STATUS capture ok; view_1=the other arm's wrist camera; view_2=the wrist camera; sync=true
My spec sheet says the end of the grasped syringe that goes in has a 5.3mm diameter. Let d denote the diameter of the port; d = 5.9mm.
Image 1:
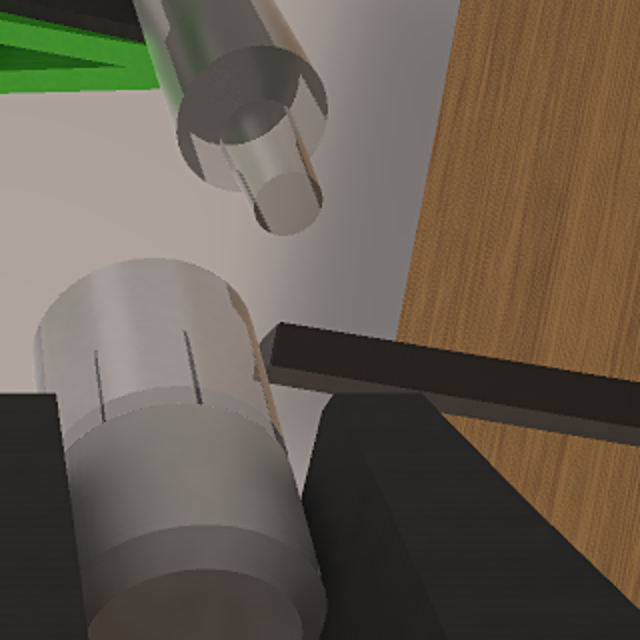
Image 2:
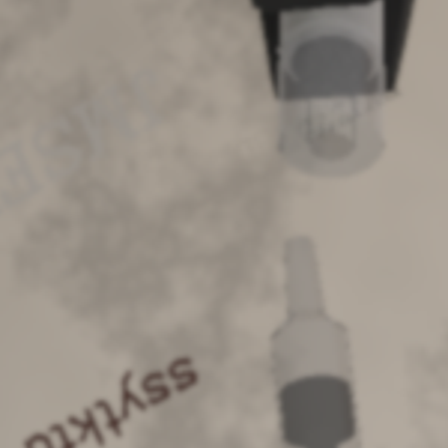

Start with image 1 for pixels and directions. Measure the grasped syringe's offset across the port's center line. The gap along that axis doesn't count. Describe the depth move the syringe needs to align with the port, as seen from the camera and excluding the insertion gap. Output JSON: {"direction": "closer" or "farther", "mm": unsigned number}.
{"direction": "farther", "mm": 2.2}
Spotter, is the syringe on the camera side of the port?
Yes
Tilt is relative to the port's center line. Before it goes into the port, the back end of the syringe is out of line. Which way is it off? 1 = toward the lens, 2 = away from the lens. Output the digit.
2
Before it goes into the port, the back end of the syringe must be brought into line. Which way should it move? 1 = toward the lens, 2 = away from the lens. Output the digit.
1
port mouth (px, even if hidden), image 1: [142, 353]
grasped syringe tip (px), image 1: [288, 204]
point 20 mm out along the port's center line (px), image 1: [114, 186]
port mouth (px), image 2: [330, 146]
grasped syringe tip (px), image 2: [298, 244]
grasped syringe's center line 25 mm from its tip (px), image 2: [317, 414]
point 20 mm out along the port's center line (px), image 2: [330, 286]
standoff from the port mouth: 8.0 mm
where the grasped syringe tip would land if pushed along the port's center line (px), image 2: [299, 192]
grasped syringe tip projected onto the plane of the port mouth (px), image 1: [312, 275]
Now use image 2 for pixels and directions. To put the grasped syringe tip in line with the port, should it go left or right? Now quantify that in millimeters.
right, 4.2 mm
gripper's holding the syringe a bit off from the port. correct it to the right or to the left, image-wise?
to the right
